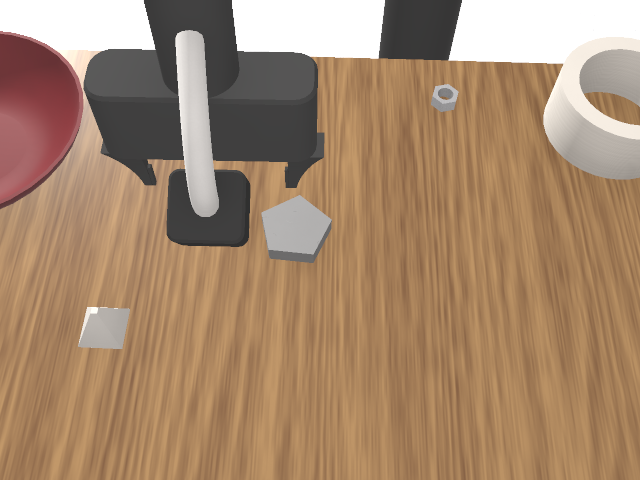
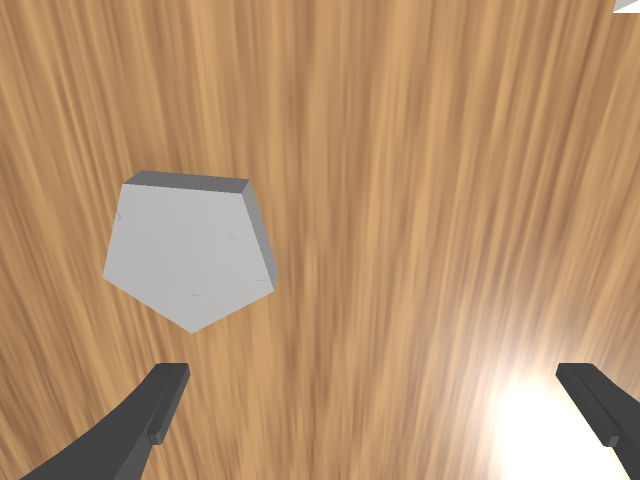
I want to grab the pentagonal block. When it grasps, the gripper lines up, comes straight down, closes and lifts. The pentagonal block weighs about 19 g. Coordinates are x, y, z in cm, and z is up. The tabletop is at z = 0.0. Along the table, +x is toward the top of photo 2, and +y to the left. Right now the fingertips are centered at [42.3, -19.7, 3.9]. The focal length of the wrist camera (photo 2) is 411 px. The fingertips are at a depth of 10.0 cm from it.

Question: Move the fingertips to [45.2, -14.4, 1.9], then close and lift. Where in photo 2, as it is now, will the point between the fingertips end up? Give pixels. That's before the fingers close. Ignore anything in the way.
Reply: [166, 220]

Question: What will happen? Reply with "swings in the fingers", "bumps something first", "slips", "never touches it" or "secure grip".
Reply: never touches it

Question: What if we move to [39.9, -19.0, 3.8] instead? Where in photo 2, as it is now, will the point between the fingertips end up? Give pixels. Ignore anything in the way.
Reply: [340, 429]

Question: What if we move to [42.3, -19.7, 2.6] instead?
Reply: [366, 333]

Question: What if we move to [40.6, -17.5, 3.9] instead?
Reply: [284, 415]

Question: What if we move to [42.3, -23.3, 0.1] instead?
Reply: [470, 285]
